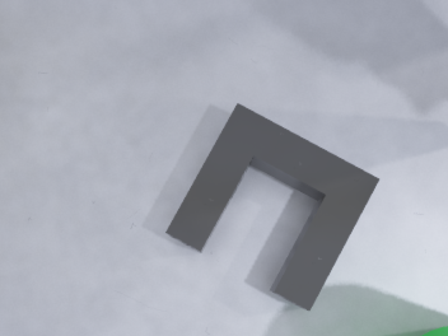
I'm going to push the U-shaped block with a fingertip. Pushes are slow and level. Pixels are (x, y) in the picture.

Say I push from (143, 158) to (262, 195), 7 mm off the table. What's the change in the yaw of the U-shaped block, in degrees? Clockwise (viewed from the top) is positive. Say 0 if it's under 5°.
0
